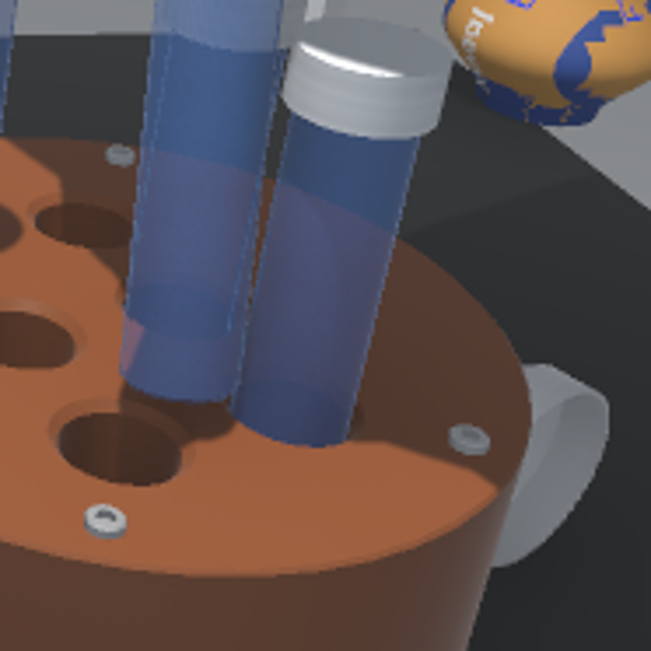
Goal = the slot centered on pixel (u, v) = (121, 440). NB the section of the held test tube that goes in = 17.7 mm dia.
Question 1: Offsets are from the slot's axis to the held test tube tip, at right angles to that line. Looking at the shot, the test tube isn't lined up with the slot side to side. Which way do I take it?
Left
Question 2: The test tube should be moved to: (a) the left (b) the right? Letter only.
a
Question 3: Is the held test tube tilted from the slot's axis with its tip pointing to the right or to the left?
Right
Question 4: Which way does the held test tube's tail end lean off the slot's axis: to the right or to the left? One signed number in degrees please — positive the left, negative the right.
+4
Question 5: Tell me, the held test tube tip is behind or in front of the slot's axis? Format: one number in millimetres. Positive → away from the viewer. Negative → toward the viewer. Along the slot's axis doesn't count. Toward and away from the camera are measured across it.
+11.1
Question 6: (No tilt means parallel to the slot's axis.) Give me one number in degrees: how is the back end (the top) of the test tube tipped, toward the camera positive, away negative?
-10°
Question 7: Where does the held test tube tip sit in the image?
(178, 382)
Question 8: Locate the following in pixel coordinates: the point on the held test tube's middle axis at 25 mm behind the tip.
(194, 226)
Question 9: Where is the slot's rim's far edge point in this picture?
(127, 406)
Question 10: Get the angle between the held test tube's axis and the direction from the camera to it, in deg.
68°
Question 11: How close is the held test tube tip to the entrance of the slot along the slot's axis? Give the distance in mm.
5.0 mm
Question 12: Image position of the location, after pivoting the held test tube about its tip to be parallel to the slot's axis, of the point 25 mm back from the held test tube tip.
(205, 240)
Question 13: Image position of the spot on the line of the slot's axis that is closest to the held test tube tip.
(125, 412)
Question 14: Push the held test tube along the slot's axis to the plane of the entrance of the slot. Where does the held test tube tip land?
(173, 409)
